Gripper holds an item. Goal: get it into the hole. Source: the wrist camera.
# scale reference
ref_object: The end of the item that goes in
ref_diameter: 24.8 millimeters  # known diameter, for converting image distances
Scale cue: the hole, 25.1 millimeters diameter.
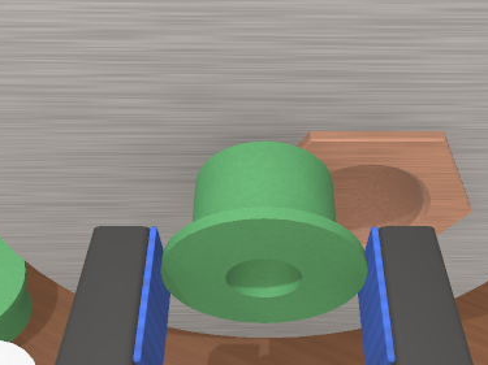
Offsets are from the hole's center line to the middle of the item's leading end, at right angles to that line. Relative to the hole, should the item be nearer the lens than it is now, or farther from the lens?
Farther

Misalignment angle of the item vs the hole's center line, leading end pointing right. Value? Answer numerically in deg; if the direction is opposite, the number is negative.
1.2

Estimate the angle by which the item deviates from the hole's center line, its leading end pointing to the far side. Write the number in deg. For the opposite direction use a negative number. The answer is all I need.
-1.3

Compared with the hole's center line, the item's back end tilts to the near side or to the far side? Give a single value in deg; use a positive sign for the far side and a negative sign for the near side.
1.3

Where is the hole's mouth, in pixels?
(358, 213)

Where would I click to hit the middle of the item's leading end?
(264, 190)

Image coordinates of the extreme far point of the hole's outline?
(357, 249)

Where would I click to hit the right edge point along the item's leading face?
(332, 184)

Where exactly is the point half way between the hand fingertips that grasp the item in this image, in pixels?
(264, 254)

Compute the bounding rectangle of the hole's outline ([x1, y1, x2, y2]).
[294, 169, 424, 249]

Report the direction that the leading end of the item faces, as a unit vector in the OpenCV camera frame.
[0.00, -0.86, 0.51]

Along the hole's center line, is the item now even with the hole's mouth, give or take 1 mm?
Yes

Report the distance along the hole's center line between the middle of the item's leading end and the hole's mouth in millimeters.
1 mm

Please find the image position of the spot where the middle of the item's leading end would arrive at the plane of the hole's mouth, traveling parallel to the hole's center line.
(264, 188)

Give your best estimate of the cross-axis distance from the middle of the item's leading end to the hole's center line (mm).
20
